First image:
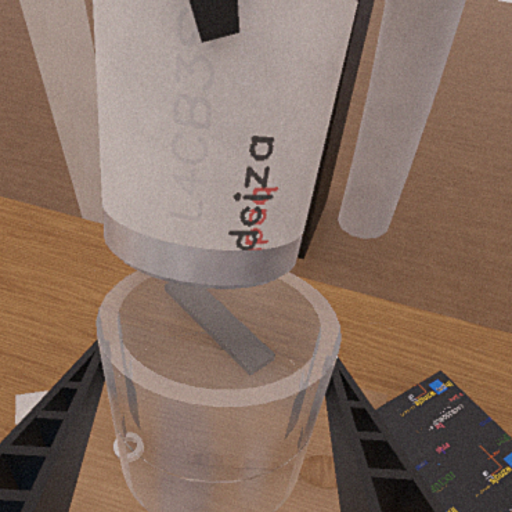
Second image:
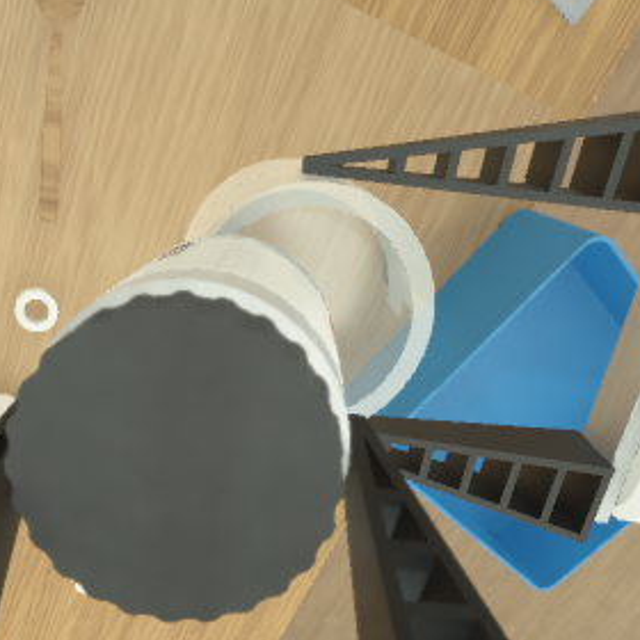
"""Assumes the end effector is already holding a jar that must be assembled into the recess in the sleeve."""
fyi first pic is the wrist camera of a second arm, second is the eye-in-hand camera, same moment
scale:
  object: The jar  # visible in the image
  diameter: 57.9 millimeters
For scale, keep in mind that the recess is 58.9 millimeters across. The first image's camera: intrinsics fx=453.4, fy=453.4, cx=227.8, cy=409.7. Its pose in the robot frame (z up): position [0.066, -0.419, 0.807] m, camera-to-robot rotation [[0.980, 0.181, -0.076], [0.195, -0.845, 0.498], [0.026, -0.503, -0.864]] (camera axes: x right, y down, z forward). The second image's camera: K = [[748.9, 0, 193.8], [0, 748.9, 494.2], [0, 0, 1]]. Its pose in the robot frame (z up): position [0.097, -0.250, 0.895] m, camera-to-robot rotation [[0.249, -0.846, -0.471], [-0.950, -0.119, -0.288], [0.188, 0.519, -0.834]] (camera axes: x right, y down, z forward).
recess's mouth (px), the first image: (220, 317)
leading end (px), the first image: (202, 248)
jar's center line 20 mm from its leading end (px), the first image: (208, 177)
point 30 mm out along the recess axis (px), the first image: (227, 216)
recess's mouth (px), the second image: (303, 320)
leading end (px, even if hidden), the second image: (223, 349)
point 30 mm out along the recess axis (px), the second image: (318, 355)
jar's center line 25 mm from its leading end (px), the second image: (213, 374)
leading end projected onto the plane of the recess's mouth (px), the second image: (223, 338)
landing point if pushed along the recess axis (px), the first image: (201, 275)

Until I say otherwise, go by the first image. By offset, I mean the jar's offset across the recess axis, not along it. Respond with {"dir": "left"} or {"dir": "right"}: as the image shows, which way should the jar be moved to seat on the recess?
{"dir": "right"}

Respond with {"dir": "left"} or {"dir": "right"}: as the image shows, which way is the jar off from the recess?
{"dir": "left"}

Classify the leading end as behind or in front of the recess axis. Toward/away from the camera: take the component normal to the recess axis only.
behind

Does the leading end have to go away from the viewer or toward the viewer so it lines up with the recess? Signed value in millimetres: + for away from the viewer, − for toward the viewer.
-22

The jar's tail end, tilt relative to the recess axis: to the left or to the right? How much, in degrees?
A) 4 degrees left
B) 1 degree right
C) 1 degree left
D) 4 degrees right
D

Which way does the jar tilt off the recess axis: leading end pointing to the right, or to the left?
left

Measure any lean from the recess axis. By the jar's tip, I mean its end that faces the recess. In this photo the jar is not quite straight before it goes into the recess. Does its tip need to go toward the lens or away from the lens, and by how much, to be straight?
Away from the lens, 7°

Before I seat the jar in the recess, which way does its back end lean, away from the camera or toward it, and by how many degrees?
Away from the camera, by 7 degrees.
